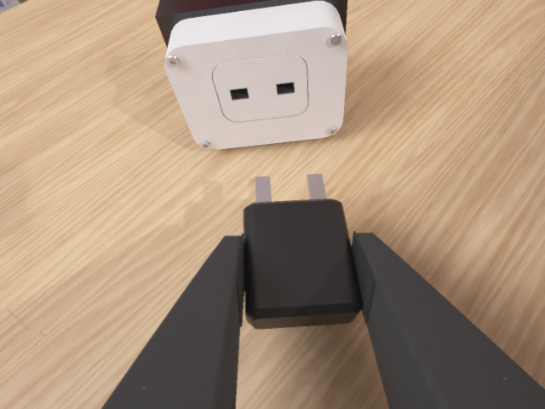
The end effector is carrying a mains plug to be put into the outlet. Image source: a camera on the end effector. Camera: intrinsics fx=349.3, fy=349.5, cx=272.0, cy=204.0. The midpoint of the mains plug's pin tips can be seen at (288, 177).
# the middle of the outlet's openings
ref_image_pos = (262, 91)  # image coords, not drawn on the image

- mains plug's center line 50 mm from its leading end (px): (301, 291)
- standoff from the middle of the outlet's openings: 44 mm
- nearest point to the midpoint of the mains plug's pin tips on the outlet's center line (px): (264, 161)
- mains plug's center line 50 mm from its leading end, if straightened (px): (297, 290)
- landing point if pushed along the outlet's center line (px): (282, 108)
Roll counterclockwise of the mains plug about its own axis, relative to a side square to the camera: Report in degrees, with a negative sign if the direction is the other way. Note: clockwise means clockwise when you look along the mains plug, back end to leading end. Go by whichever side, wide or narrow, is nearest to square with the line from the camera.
-6
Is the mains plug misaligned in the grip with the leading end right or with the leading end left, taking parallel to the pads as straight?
left
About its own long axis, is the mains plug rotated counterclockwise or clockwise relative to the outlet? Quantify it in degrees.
clockwise, 7 degrees
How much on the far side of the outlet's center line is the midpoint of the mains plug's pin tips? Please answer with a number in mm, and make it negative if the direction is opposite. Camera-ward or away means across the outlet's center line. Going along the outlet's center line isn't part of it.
11
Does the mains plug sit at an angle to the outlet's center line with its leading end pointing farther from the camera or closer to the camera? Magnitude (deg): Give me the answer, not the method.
closer, 1 degree
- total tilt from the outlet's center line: 2 degrees
